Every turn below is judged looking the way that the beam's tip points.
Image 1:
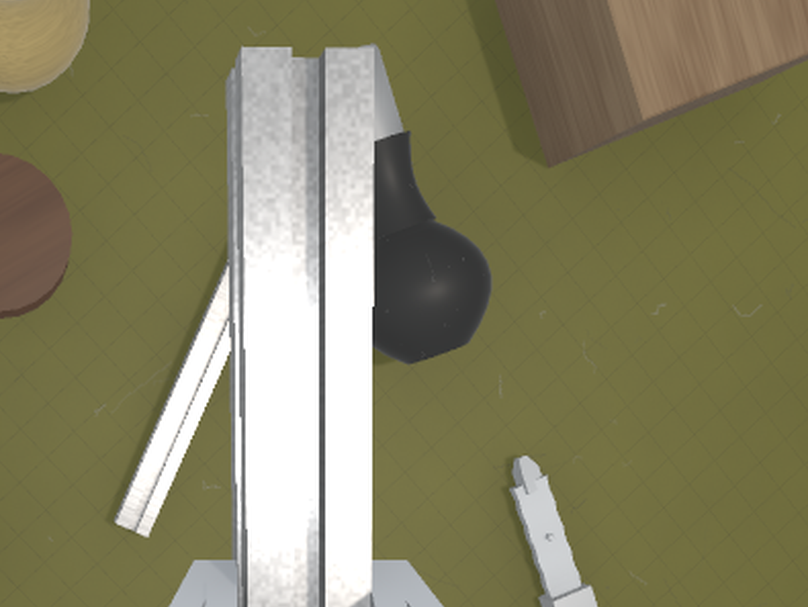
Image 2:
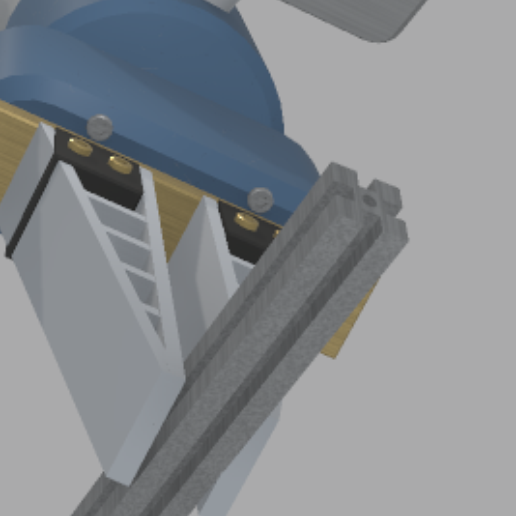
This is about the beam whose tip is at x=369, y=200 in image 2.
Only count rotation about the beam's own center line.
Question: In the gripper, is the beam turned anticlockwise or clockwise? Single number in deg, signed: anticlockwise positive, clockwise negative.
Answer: -6.3
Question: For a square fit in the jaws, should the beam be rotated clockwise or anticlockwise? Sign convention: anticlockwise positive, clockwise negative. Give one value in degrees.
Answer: 6.3
